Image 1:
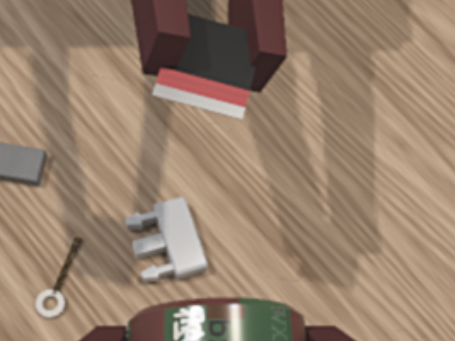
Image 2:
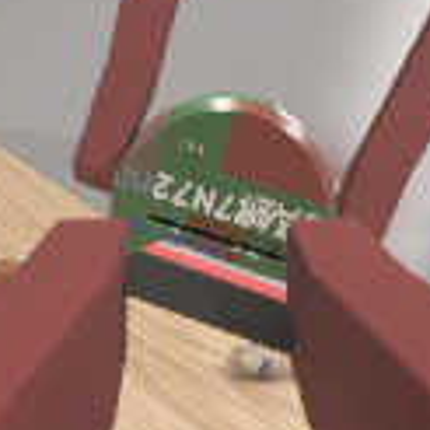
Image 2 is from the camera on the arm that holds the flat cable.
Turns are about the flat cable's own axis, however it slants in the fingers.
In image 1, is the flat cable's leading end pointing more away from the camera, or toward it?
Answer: toward

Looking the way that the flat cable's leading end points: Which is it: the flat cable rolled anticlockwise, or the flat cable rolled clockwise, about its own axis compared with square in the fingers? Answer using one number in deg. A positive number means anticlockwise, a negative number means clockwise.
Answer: -16

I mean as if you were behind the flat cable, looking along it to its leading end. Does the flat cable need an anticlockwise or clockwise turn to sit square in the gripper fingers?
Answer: anticlockwise
